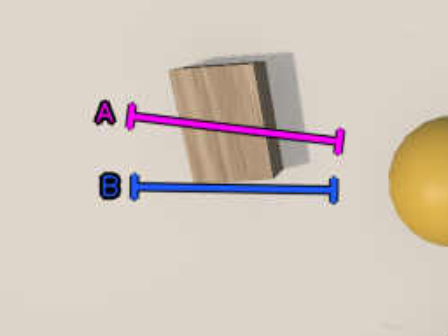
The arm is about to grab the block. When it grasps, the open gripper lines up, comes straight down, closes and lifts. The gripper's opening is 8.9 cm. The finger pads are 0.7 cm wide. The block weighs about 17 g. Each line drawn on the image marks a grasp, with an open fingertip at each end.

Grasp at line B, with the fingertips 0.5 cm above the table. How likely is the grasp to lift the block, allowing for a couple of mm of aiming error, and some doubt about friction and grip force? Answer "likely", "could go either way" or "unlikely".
unlikely
